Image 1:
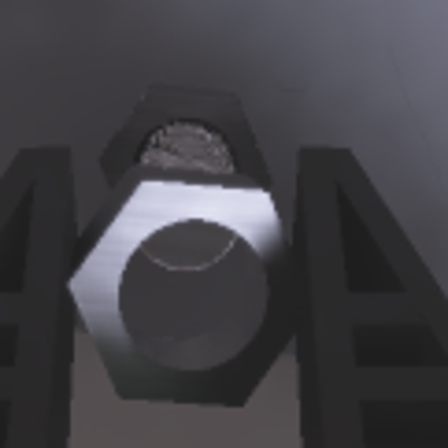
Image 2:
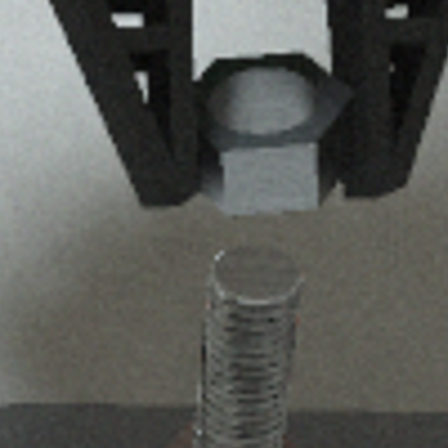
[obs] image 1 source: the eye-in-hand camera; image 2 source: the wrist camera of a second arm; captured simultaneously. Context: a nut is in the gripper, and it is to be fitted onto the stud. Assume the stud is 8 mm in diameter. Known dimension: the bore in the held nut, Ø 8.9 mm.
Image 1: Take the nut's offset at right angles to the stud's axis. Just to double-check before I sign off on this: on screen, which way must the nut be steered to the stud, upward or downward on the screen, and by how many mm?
Upward, 2 mm
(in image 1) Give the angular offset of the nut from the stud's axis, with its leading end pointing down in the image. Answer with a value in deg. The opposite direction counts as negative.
0
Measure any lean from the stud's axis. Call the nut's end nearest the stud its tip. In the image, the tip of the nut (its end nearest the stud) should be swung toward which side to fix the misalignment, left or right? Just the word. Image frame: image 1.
right
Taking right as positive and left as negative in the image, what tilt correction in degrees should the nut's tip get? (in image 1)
8°
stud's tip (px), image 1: (185, 216)
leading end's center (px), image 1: (177, 270)
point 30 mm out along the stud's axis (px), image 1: (185, 318)
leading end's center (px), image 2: (268, 167)
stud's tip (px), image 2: (256, 271)
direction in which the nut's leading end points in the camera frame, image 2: [0.05, 0.82, 0.57]
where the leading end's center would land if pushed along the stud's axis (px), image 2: (258, 258)
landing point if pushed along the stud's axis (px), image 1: (178, 241)
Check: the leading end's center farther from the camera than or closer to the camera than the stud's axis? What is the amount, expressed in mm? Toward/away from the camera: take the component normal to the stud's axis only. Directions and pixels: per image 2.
farther, 2 mm
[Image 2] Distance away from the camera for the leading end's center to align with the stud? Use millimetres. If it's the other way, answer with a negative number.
-2
